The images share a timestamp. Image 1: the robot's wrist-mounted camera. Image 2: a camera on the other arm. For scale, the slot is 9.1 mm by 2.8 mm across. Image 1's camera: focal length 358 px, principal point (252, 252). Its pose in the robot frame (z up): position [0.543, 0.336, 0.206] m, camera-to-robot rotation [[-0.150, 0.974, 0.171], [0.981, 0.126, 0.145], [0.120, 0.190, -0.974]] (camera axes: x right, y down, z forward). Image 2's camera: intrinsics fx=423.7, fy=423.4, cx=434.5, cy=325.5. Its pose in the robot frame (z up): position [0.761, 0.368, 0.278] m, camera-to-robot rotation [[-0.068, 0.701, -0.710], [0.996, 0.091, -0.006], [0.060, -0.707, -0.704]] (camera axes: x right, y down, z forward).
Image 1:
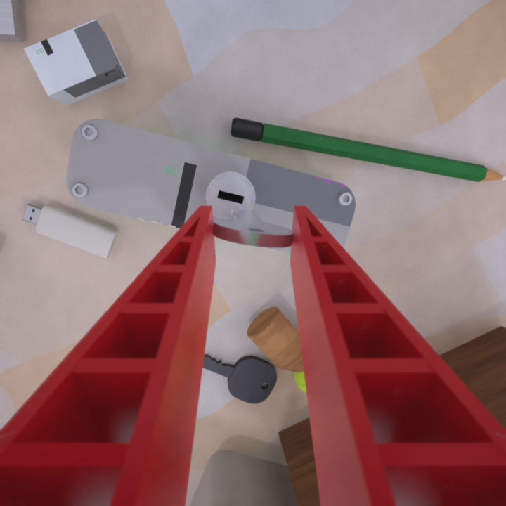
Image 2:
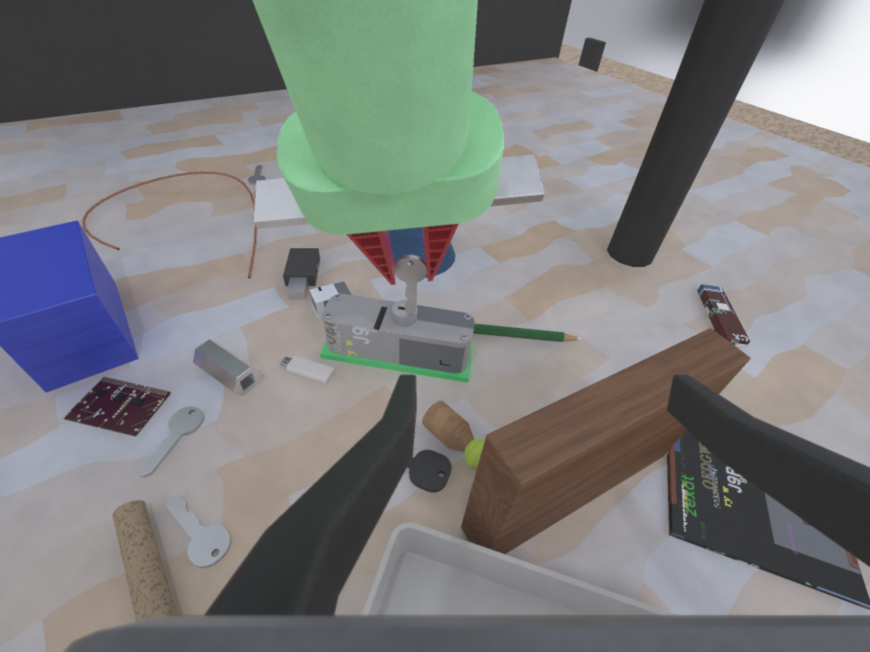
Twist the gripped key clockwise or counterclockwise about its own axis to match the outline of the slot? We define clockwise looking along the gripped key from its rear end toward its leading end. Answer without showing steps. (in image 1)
clockwise
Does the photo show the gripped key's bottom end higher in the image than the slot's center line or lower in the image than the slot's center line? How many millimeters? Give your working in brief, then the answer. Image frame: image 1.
Leading end at (241, 212), slot at (230, 197)
Gap along the axis ≈ 0.7 mm
Pushed straight in, it lands at (241, 212)
Its miss has a component of 15.3 px down in the image
Scale that way ≈ 2.86 px/mm
Offset = 15.3 / 2.86 = 5.3 mm
So: lower, 5.3 mm
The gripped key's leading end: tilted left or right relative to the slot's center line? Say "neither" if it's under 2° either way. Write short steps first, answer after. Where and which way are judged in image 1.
Leading end at (241, 212)
30 mm back along its center line: (249, 226)
If it were straight, that would be at (251, 221)
The difference has a component of 1.9 px left
At about 3.67 px/mm, that's 1.9 / 3.67 = 0.5 mm
Its rear end leans asin(0.5 / 30) = 1° that way, so its leading end points right
So: neither
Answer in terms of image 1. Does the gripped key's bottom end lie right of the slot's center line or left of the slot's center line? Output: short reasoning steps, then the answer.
Leading end at (241, 212), slot at (230, 197)
Gap along the axis ≈ 0.7 mm
Pushed straight in, it lands at (241, 212)
Its miss has a component of 10.7 px right
Scale that way ≈ 2.83 px/mm
Offset = 10.7 / 2.83 = 3.8 mm
So: right
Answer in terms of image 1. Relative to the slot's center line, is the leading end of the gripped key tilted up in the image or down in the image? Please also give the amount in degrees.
up, 3°
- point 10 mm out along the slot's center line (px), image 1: (232, 198)
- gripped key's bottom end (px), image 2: (410, 313)
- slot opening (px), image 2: (404, 308)
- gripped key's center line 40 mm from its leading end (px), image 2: (410, 267)
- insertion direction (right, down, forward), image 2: [-0.06, 0.71, 0.70]
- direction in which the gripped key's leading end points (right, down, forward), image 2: [-0.05, 0.68, 0.74]
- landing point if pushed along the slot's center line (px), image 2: (410, 314)
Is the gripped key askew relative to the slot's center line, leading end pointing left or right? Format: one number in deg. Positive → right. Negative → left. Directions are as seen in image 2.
1
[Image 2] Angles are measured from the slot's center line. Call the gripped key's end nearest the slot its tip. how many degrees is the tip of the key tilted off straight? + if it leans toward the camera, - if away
-3°
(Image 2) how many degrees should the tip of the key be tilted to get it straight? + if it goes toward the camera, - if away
+3°
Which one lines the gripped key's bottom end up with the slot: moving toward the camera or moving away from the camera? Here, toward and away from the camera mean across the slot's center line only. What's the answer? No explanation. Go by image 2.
away
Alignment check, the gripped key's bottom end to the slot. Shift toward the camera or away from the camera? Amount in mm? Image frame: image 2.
away, 5.2 mm
